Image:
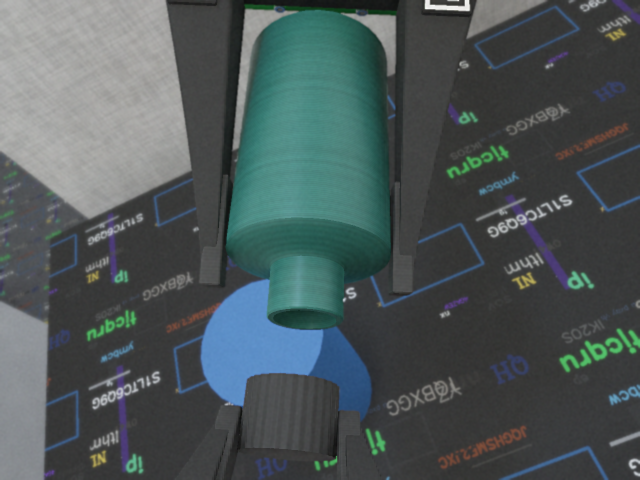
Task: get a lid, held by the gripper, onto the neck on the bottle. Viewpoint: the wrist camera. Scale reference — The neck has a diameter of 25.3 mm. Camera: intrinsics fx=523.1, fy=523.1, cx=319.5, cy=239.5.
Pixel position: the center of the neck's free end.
[304, 320]
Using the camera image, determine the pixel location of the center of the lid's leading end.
[293, 384]
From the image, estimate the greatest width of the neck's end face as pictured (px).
74
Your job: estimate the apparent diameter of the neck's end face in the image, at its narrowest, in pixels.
21
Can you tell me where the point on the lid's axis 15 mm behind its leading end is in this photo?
[288, 433]
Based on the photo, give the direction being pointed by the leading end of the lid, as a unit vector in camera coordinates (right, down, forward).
[0.07, -0.88, 0.47]
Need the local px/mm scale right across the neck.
3.0
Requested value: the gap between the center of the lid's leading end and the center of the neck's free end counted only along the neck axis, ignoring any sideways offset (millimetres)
20
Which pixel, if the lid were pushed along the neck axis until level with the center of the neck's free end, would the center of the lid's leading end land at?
[296, 325]
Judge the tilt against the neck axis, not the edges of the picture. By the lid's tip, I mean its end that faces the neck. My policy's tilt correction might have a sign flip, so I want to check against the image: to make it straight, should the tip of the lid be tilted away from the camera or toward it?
The tip should be tilted toward the camera.
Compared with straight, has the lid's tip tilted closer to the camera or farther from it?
Farther from the camera.
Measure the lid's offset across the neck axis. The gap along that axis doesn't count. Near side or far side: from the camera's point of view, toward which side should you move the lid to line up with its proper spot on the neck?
Near side
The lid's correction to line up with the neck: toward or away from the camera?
Toward
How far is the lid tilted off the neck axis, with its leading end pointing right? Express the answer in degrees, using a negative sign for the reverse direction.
2
